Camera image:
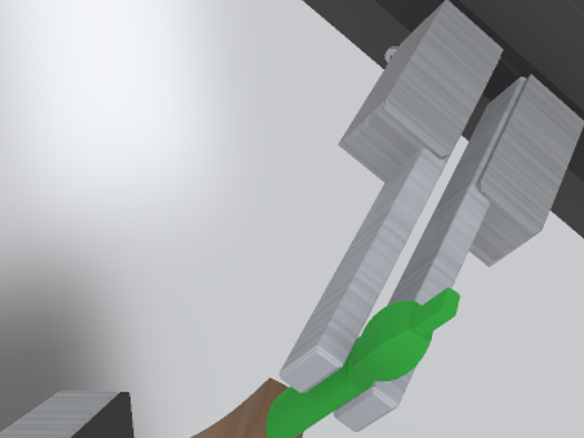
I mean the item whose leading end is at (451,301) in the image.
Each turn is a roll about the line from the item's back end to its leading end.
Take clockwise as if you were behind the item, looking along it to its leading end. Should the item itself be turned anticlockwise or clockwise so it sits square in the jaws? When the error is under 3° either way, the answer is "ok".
anticlockwise
